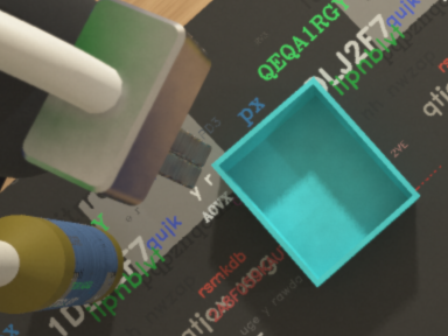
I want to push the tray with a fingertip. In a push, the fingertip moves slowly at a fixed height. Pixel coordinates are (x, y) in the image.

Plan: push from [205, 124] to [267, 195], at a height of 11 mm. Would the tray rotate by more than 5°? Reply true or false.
true
